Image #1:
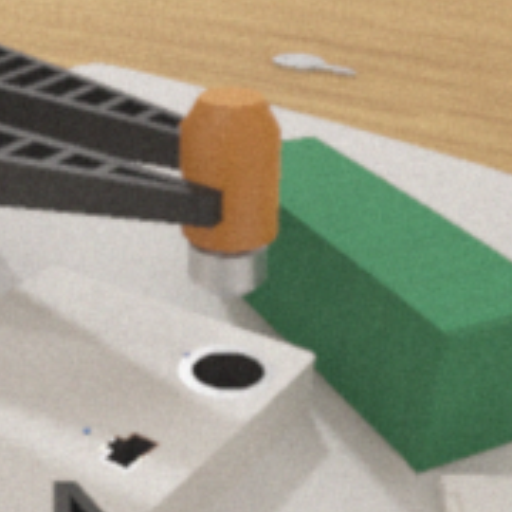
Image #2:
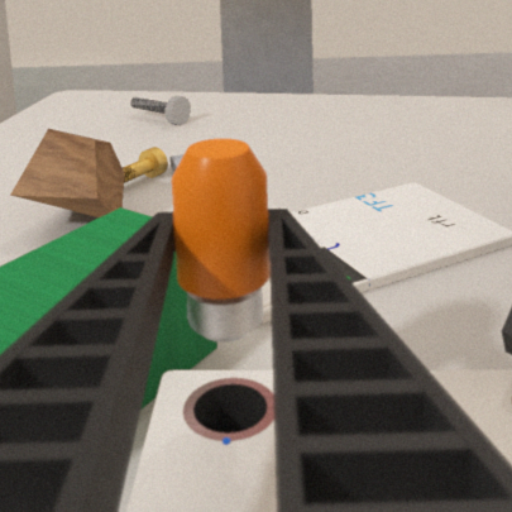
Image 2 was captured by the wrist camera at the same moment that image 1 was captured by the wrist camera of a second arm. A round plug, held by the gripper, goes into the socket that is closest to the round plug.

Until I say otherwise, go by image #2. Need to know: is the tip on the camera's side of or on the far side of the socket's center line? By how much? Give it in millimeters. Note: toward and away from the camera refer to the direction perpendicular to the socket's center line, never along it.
1.5 mm to the camera's side

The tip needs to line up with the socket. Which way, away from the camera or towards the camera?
away

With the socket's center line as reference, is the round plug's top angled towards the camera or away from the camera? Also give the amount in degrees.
0 degrees
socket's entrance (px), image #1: (227, 370)
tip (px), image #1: (226, 284)
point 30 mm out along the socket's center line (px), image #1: (232, 262)
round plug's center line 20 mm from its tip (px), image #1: (229, 206)
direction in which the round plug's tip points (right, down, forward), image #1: [0.05, 0.89, 0.46]
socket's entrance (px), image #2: (230, 407)
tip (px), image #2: (226, 326)
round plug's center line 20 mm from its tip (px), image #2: (222, 251)
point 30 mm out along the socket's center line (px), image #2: (225, 300)
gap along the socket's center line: 23.7 mm
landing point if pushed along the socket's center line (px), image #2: (230, 411)
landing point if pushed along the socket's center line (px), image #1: (222, 368)

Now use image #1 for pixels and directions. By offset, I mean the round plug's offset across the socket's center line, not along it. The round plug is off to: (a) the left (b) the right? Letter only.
a

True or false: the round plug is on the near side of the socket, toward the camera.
False
